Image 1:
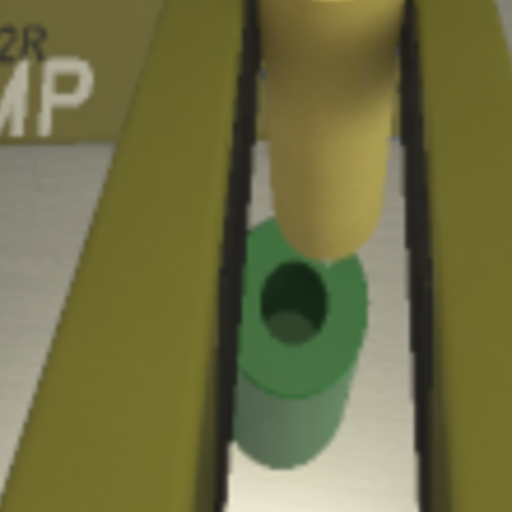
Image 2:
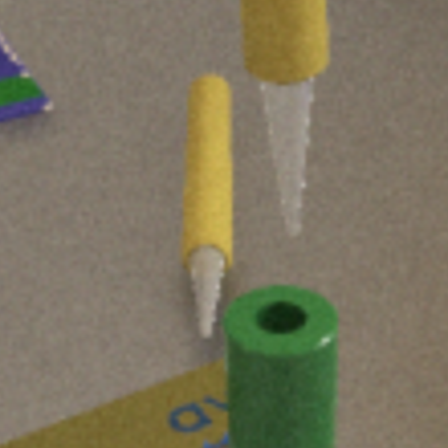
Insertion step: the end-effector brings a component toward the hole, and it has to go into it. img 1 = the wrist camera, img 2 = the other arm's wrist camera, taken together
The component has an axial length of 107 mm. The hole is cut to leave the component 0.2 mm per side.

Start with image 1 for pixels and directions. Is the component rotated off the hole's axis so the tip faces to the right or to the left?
Right

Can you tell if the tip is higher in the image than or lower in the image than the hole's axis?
Higher

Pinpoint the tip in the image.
(326, 257)

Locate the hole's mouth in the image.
(294, 302)

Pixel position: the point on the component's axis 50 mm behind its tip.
(328, 133)

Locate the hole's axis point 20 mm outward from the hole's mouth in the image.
(299, 261)

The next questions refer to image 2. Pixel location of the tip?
(292, 233)

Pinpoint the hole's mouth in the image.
(280, 317)

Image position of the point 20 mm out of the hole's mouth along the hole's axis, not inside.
(279, 205)

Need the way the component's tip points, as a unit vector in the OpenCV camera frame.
[0.03, 0.75, 0.66]

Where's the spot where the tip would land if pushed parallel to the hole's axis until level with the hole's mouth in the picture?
(293, 305)

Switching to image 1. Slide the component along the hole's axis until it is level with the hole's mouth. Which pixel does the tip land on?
(321, 284)
